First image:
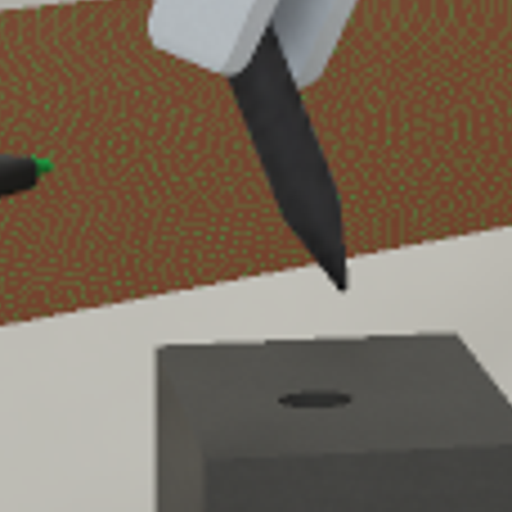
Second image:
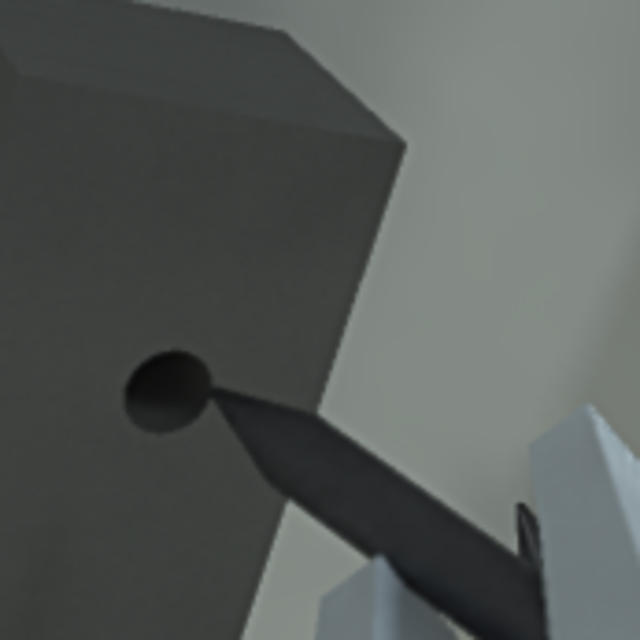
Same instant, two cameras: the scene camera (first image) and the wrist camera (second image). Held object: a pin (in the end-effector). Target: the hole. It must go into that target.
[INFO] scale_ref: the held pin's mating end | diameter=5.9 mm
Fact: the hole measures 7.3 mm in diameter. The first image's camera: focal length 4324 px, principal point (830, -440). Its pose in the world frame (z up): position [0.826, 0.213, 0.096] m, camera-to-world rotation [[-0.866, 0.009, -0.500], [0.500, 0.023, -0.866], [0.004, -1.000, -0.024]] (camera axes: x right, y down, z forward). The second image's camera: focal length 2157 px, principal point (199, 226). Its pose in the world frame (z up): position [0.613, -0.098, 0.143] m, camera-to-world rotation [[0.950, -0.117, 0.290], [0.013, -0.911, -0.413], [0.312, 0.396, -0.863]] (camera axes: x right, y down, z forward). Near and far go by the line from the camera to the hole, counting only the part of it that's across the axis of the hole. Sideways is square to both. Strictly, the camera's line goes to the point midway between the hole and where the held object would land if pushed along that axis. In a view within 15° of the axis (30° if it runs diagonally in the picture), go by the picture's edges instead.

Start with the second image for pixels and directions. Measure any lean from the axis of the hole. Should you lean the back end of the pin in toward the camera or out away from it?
toward
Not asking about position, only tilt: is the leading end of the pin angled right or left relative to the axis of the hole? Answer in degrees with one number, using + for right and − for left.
-15
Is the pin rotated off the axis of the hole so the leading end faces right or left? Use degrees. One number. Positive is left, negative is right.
15
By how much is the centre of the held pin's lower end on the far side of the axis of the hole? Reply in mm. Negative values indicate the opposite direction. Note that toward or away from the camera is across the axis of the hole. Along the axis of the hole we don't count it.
-5.6
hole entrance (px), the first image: (316, 399)
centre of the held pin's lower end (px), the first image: (344, 290)
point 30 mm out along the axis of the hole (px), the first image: (316, 93)
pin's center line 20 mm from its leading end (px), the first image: (269, 100)
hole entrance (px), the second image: (168, 392)
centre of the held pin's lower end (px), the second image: (214, 391)
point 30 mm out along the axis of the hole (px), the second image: (305, 604)
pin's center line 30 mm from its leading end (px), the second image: (518, 613)
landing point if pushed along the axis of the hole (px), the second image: (165, 320)
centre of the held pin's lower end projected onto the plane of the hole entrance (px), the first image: (344, 412)
